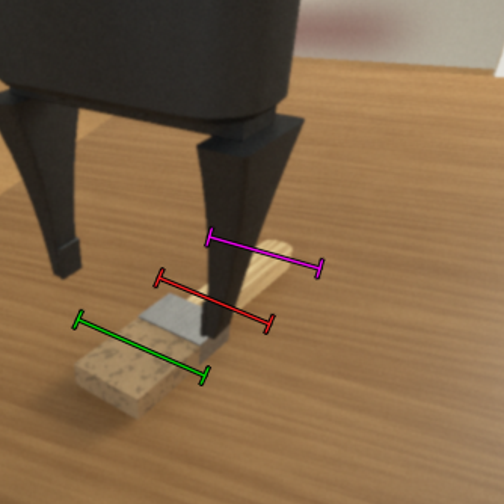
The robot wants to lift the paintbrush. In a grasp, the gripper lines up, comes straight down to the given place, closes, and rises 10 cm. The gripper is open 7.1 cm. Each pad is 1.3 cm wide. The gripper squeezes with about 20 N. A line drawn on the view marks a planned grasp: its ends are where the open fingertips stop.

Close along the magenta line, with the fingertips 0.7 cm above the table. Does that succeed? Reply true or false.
true
